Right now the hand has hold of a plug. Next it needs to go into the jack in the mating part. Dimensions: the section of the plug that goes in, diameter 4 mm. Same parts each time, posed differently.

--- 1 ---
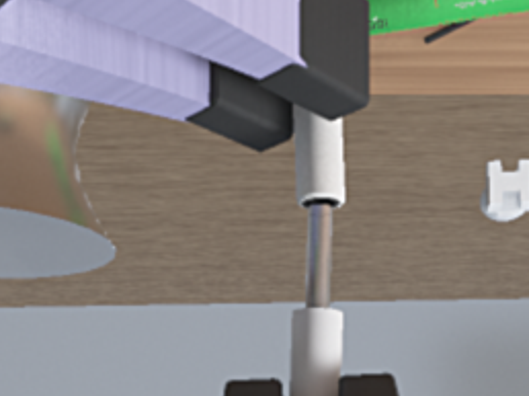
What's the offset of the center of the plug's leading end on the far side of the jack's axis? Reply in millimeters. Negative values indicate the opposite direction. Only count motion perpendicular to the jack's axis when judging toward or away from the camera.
0.2

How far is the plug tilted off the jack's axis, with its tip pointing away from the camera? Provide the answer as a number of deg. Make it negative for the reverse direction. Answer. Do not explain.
0

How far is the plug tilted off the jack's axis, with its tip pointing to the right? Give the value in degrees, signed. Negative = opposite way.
4

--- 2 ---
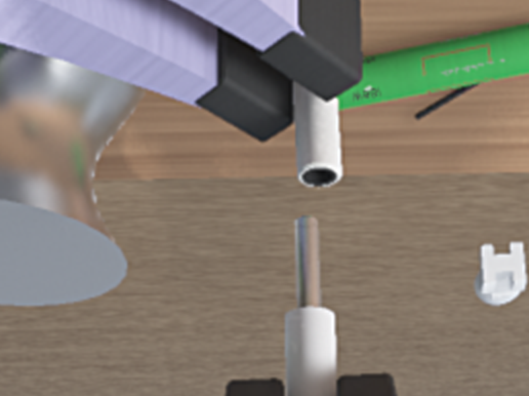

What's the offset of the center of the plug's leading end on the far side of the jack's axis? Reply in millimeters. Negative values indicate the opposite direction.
-1.7

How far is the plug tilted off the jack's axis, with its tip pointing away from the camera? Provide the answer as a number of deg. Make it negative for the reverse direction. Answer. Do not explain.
1

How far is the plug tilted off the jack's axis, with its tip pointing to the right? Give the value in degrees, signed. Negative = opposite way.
1

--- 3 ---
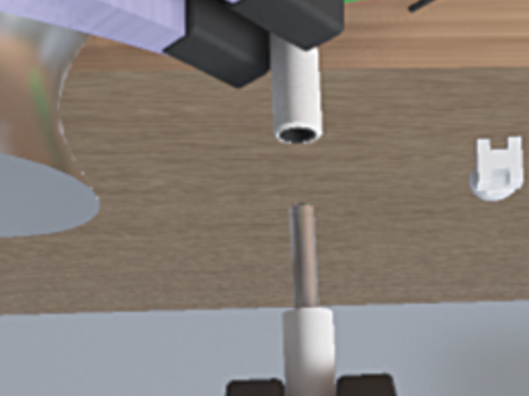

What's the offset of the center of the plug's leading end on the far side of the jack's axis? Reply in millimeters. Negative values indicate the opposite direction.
0.0

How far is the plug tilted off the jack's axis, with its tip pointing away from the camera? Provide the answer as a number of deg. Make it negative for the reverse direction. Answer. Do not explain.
0

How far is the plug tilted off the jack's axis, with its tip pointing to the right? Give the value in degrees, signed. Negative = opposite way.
0

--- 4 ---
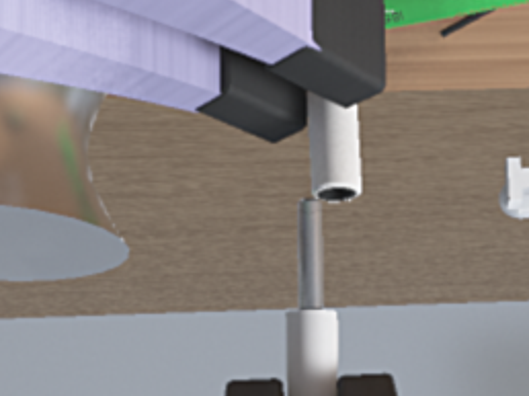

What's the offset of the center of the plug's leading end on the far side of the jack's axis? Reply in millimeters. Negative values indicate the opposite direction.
1.3

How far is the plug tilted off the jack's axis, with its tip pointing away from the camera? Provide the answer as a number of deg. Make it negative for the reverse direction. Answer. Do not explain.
-6

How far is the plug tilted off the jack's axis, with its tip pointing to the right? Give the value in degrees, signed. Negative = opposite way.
2

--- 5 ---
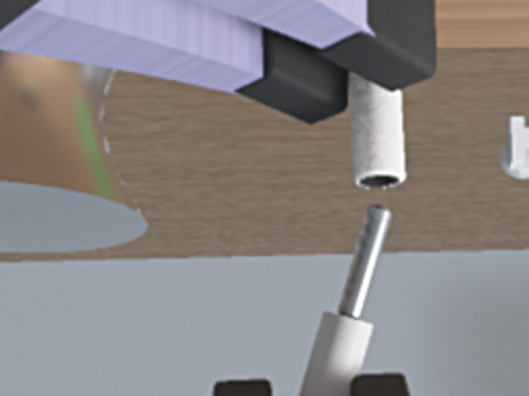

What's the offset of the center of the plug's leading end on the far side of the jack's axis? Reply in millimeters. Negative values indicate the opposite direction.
2.7

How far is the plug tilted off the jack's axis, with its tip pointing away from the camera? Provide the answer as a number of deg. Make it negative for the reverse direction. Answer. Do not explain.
-6

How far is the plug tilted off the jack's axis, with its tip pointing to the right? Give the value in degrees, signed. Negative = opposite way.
20
